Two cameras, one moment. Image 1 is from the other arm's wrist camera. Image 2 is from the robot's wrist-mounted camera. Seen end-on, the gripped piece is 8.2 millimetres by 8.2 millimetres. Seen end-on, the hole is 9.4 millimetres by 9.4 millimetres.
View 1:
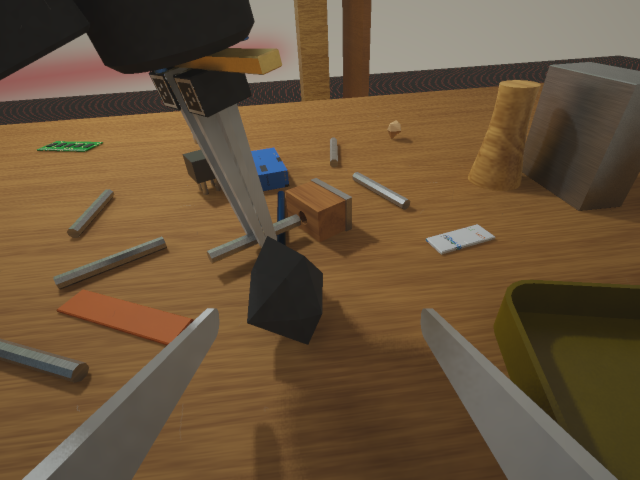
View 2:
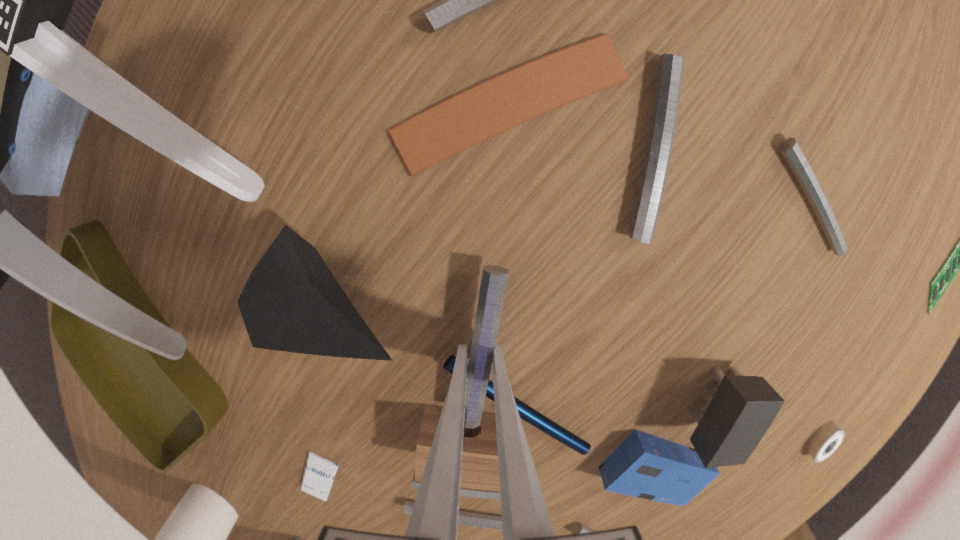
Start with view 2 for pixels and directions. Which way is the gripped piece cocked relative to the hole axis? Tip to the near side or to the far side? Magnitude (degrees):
0°
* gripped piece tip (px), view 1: (297, 220)
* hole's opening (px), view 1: (302, 218)
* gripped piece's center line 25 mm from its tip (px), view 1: (267, 233)
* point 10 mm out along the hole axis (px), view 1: (291, 222)
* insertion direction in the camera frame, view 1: [0.80, -0.38, 0.46]
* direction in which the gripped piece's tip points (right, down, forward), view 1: [0.80, -0.38, 0.46]
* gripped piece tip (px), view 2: (469, 421)
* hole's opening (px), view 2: (468, 428)
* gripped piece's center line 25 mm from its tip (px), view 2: (478, 372)
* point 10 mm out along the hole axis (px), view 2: (471, 411)
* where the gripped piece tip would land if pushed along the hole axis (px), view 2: (468, 428)
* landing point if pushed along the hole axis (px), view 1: (302, 218)
